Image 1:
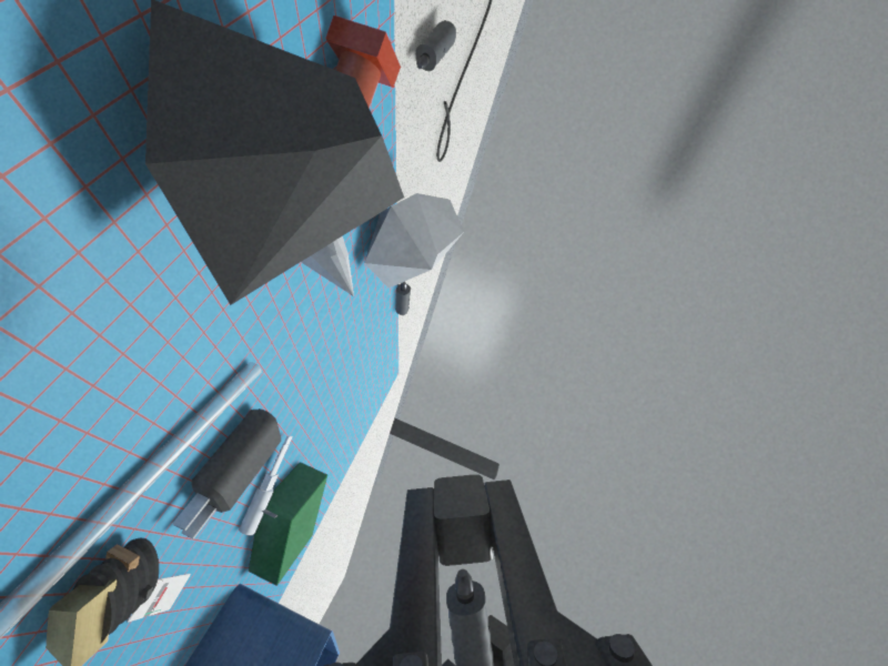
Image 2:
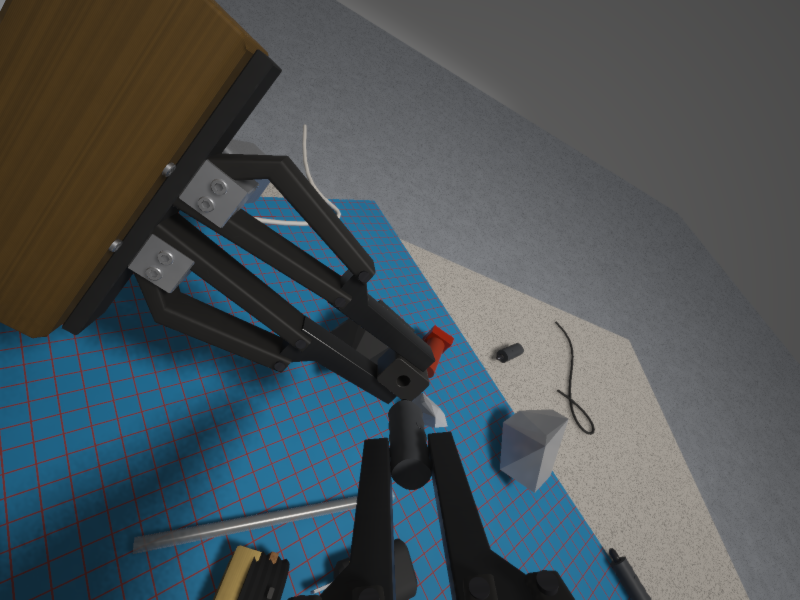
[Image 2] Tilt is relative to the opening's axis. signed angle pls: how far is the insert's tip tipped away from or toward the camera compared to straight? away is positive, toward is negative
+2°
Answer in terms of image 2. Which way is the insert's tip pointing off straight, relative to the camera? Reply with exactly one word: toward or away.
away
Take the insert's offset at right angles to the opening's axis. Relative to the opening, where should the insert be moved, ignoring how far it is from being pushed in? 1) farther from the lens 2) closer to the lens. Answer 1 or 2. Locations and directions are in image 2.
2
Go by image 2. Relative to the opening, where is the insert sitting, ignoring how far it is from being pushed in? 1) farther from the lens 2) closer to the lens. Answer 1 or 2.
1
